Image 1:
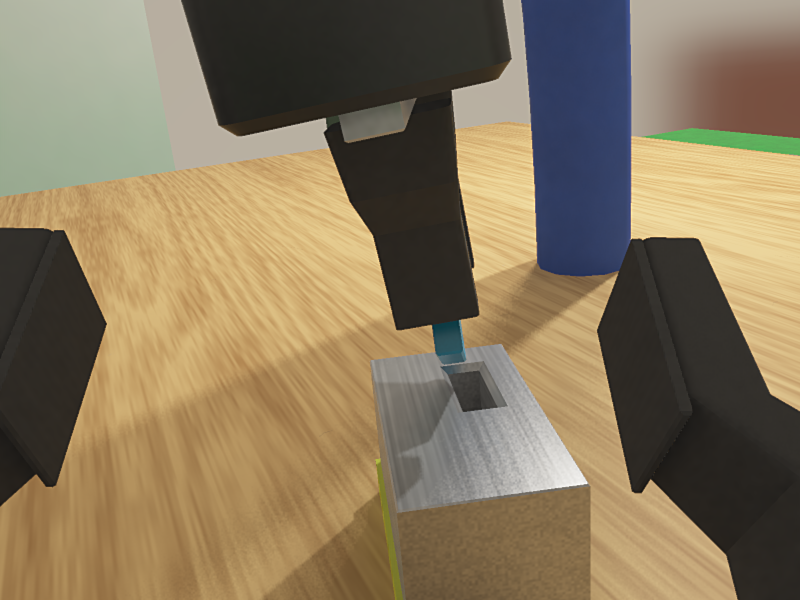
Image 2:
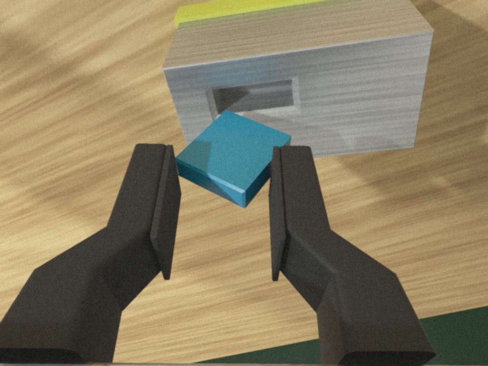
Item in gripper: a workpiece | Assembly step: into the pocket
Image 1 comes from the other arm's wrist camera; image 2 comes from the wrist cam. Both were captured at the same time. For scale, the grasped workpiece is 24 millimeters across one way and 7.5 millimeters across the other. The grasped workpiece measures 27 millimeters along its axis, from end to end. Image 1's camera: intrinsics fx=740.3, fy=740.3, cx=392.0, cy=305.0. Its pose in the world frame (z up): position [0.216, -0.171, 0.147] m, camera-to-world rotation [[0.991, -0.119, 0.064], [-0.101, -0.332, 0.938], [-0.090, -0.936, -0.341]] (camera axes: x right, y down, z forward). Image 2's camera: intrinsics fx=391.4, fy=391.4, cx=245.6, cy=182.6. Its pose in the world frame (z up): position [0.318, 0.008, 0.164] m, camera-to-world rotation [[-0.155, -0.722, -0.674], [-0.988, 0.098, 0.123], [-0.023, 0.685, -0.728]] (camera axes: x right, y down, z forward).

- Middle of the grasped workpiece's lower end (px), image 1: [452, 359]
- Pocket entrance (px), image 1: [471, 385]
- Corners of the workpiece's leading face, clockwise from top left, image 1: [438, 356], [461, 352], [464, 361], [444, 364]
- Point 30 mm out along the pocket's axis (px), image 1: [465, 287]
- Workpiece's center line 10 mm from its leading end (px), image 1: [447, 324]
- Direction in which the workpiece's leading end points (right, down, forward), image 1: [0.12, 0.97, -0.20]
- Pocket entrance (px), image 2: [253, 100]
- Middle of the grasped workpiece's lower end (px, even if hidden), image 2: [258, 130]
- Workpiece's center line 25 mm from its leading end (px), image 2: [213, 178]
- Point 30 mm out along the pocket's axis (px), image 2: [252, 158]
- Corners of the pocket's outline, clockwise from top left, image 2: [211, 92], [292, 82], [294, 108], [217, 117]
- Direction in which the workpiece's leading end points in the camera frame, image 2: [0.54, -0.63, 0.56]
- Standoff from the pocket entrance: 9.4 mm
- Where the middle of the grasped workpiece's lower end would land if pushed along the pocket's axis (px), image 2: [258, 113]
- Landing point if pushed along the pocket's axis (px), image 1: [454, 389]
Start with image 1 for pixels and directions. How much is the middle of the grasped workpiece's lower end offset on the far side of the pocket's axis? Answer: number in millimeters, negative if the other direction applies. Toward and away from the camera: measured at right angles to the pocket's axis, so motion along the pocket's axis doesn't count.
-1.8
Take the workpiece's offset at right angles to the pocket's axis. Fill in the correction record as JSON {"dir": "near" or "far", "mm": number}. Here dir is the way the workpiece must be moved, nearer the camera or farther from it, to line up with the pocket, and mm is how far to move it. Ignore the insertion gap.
{"dir": "far", "mm": 1.8}
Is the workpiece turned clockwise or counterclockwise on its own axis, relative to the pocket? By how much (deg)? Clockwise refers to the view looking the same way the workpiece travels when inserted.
Clockwise, 10°
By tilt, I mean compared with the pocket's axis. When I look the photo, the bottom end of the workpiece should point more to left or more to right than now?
left
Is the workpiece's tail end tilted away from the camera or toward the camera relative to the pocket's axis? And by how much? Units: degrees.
Away, 31°
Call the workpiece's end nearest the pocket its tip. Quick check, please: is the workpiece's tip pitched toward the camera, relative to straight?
Yes
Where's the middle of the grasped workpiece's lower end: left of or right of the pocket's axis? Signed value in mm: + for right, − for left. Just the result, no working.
-5.1
